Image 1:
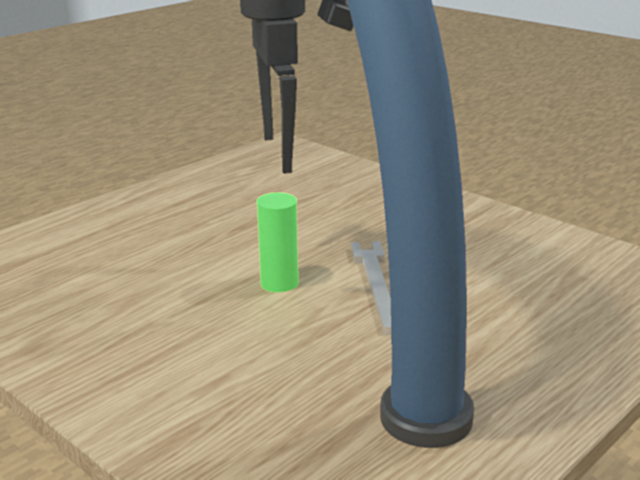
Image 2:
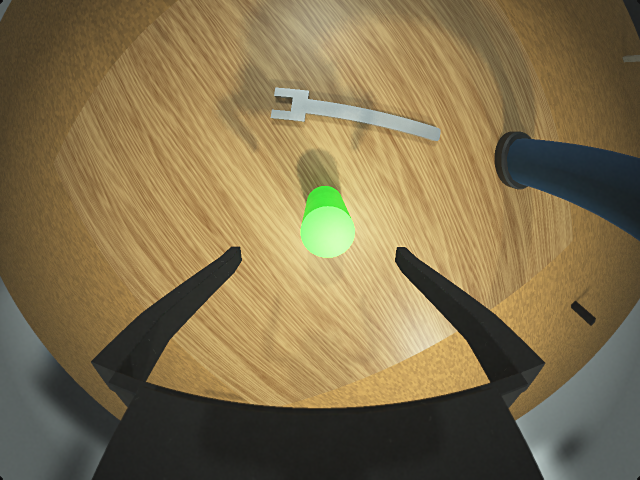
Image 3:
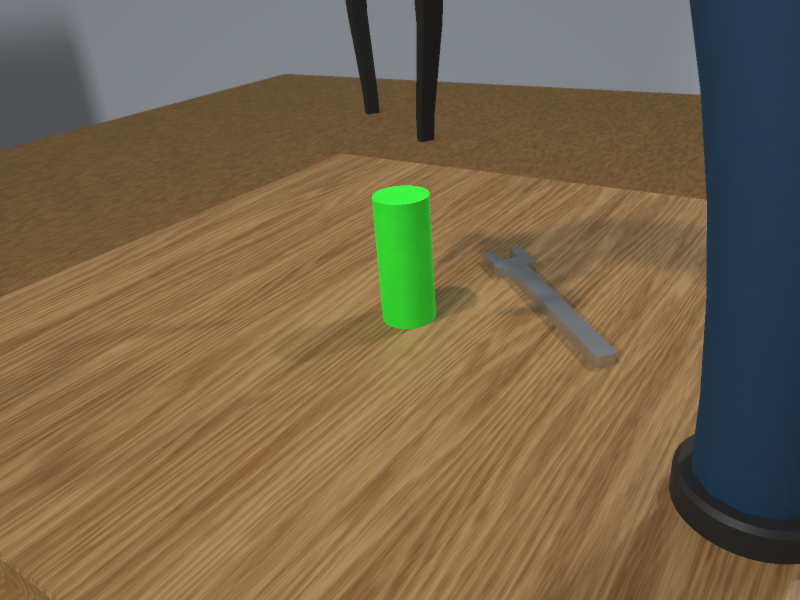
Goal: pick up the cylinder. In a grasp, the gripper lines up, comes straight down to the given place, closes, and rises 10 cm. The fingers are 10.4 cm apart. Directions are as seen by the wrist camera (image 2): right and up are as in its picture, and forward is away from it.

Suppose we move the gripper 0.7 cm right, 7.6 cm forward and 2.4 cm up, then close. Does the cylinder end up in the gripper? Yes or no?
Yes

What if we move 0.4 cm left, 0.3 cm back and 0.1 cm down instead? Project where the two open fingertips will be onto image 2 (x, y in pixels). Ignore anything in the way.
(233, 255) and (390, 255)

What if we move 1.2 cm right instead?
(258, 254) and (412, 254)

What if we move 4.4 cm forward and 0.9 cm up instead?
(257, 240) and (380, 240)

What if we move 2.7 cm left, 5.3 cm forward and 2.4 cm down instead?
(232, 277) and (347, 278)

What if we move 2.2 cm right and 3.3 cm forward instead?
(280, 251) and (408, 251)

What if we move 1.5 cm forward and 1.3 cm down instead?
(247, 269) and (389, 270)

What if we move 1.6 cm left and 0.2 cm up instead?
(219, 251) and (372, 252)

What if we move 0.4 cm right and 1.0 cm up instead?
(246, 239) and (401, 240)
